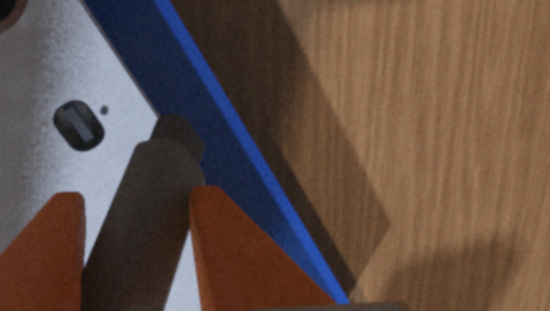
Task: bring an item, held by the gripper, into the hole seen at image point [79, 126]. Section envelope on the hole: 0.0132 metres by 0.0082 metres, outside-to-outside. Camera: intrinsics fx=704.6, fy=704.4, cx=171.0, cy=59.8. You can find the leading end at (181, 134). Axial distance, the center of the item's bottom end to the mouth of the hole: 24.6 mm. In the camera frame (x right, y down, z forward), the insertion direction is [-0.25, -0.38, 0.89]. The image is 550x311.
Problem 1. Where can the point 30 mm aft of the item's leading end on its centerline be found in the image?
(135, 258)
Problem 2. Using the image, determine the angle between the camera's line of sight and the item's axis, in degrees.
51.2°
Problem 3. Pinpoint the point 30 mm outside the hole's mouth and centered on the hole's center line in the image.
(98, 195)
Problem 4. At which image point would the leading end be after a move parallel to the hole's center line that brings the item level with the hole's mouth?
(154, 85)
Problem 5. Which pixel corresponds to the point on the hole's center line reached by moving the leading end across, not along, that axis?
(94, 181)
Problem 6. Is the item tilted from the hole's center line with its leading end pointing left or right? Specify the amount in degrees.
Right, 34.9°
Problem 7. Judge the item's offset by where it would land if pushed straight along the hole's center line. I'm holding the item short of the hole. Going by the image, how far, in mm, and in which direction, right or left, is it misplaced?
20.1 mm, right
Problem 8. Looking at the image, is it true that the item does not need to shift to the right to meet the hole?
Yes
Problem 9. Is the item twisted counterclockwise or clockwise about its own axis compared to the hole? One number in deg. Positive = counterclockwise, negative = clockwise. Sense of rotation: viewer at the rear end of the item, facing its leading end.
0.3
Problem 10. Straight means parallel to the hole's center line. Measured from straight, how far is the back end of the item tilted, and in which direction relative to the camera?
12.1°, away from the camera
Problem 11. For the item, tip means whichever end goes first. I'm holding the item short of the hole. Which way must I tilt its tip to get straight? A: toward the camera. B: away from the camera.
B
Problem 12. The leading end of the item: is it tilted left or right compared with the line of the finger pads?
Right
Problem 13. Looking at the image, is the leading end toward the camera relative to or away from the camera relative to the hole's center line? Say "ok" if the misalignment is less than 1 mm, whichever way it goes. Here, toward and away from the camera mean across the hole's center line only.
Toward
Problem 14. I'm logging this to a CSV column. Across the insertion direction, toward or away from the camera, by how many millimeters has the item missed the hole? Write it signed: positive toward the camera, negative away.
2.4
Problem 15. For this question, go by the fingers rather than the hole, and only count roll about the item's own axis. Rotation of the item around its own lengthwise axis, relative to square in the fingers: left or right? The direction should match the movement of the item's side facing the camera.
Left
